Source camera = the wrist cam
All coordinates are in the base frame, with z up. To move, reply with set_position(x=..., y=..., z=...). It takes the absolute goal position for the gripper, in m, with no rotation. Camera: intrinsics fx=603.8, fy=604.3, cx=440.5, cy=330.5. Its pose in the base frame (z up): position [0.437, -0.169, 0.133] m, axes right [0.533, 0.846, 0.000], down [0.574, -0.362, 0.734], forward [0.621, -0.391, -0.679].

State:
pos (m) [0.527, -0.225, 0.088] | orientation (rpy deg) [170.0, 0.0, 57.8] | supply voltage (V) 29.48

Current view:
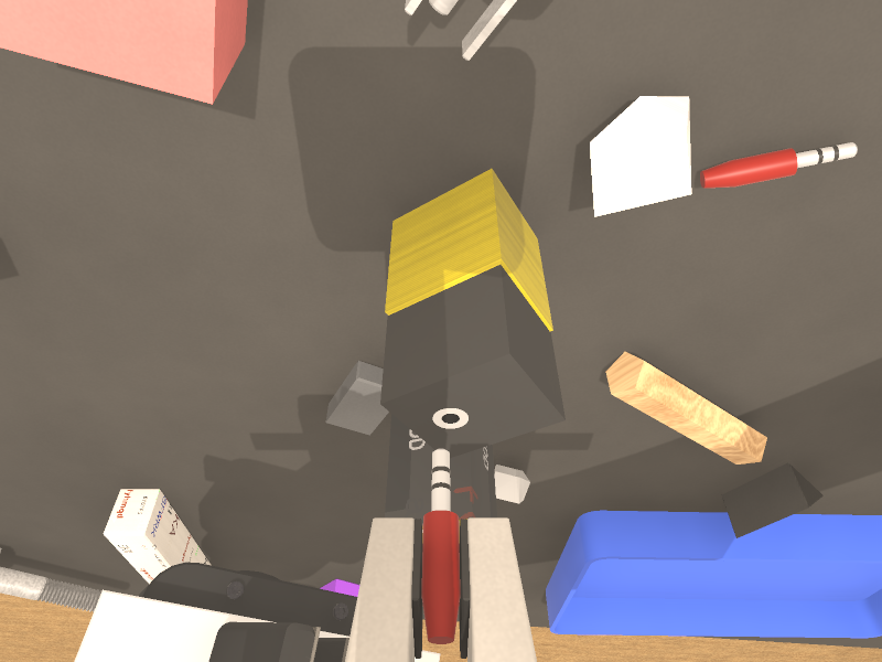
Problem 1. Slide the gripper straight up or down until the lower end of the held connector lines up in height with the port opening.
set_position(x=0.527, y=-0.225, z=0.080)
